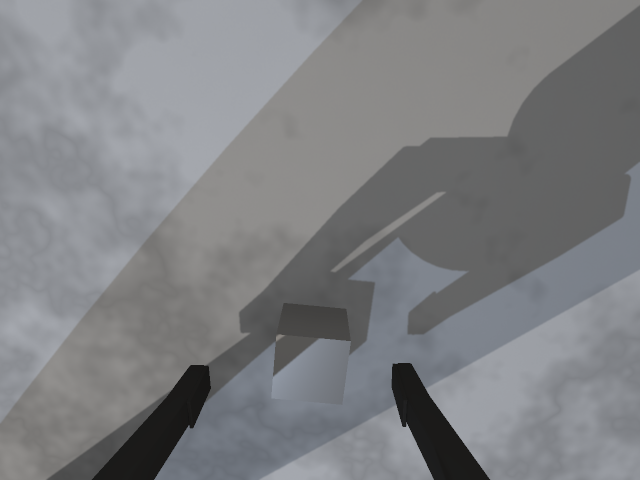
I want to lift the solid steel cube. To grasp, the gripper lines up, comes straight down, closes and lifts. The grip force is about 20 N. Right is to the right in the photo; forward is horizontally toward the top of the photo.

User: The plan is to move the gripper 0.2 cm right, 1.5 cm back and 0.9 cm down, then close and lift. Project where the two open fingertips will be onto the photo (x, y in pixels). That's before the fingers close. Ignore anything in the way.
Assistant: (223, 394) and (390, 392)

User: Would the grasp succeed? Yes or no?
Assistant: No
